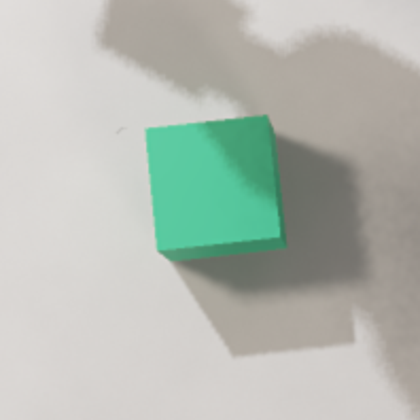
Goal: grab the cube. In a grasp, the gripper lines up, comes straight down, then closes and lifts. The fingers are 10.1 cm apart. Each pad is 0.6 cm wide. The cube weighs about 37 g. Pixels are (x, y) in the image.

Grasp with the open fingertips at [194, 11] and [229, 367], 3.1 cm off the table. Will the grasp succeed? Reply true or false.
true
